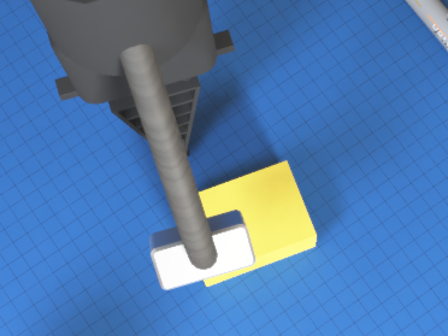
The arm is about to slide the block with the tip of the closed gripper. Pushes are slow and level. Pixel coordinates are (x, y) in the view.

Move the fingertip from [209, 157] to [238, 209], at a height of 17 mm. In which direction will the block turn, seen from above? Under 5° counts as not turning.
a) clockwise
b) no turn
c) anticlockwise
b
